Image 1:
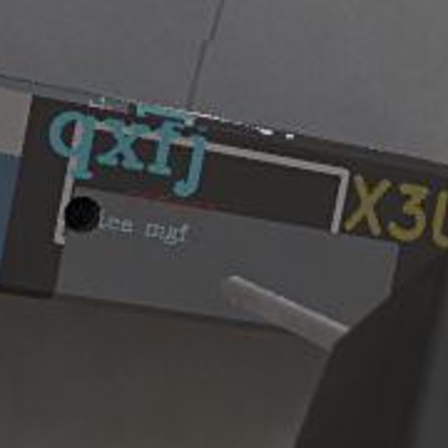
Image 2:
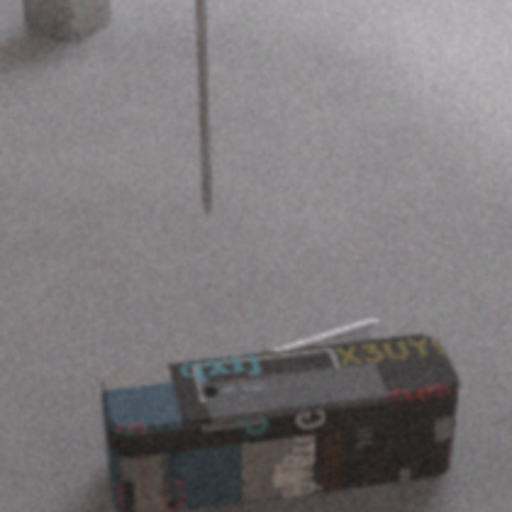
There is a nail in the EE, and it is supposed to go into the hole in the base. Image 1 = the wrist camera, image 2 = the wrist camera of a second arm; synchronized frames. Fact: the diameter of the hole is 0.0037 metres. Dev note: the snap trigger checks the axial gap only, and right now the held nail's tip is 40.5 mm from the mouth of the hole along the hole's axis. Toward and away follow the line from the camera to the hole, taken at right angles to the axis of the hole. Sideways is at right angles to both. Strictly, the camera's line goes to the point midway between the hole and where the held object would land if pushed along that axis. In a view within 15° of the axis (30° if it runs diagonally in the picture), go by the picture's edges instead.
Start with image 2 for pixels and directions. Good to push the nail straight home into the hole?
Yes. It's lined up and straight, so guide it straight in.
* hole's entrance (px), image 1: (82, 215)
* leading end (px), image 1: (221, 282)
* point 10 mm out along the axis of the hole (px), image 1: (110, 228)
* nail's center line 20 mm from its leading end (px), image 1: (312, 326)
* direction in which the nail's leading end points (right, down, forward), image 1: [-0.45, -0.15, 0.88]
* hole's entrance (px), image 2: (210, 391)
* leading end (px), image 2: (207, 216)
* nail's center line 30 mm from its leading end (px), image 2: (202, 62)
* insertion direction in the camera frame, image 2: [0.02, 0.81, 0.58]
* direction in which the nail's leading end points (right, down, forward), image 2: [0.02, 0.81, 0.58]
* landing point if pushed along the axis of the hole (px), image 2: (213, 392)
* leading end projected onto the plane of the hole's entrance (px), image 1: (86, 219)
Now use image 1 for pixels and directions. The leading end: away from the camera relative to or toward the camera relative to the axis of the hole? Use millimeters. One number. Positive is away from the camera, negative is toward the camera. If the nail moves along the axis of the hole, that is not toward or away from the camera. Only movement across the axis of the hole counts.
1
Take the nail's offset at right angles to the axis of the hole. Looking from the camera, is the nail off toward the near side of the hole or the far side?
Far side
